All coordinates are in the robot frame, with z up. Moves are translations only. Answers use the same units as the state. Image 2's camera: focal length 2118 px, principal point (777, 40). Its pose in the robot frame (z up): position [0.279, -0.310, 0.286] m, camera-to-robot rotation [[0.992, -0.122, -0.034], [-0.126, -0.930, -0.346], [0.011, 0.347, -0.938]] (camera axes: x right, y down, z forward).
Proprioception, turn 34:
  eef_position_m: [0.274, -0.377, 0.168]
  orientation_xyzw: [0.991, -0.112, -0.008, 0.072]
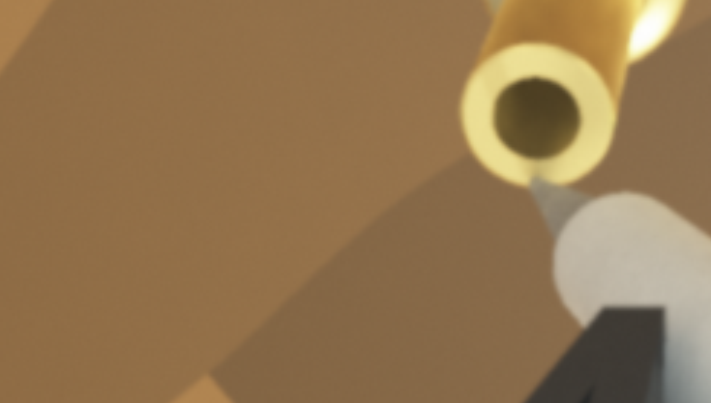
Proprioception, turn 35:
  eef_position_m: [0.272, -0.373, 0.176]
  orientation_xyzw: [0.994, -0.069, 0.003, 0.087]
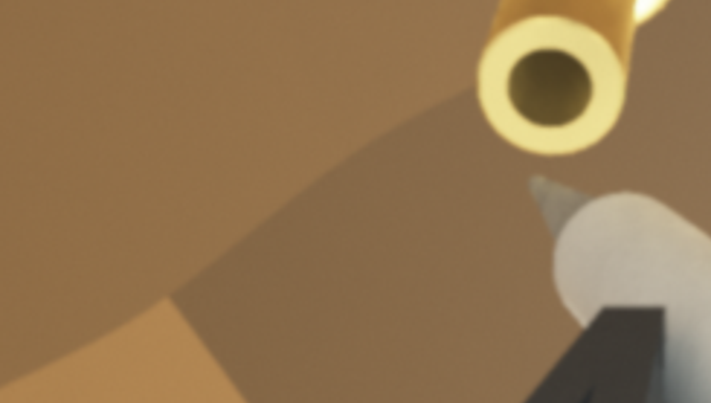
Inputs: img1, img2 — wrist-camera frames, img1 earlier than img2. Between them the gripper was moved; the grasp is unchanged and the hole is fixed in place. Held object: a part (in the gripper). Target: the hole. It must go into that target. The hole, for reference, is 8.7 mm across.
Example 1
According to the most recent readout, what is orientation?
[0.994, -0.069, 0.003, 0.087]
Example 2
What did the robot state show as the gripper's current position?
[0.272, -0.373, 0.176]
